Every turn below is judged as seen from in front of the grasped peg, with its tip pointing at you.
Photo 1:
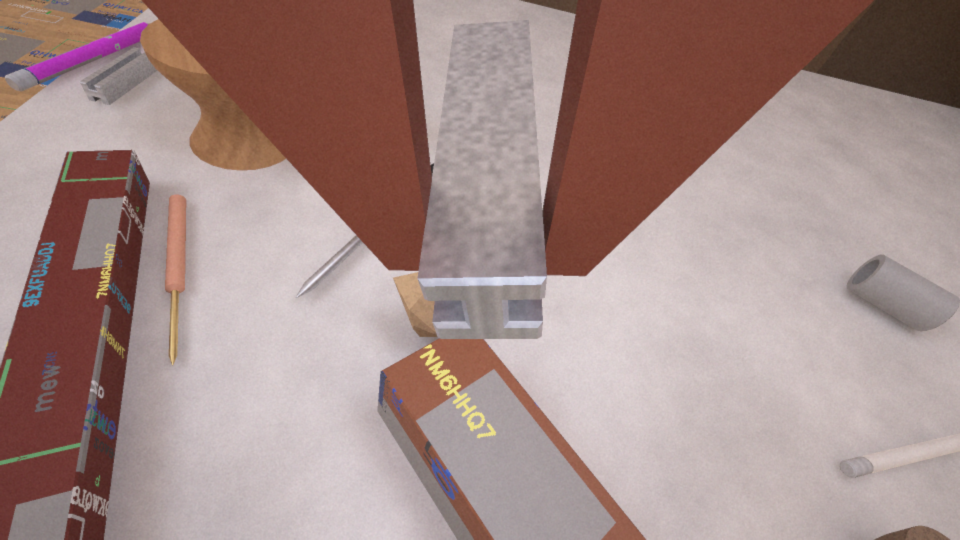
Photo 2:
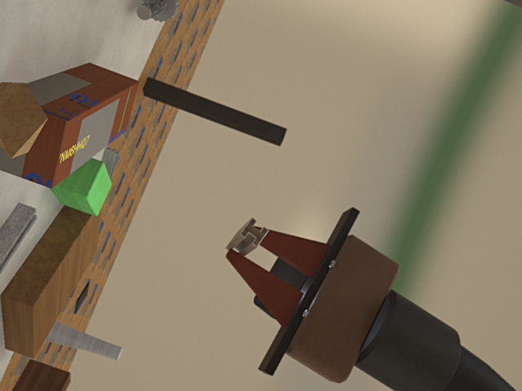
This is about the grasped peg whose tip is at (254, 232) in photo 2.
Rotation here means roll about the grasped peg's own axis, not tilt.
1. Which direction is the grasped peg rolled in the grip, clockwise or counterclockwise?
Clockwise
